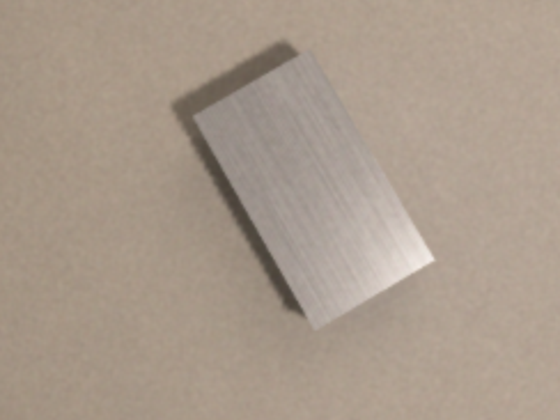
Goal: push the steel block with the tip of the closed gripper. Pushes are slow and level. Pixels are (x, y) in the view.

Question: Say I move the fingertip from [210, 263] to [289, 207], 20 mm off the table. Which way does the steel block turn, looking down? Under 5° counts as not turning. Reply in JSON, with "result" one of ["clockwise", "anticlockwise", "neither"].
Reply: {"result": "neither"}

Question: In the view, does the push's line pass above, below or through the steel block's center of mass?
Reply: Through it

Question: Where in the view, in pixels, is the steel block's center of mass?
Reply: [314, 189]
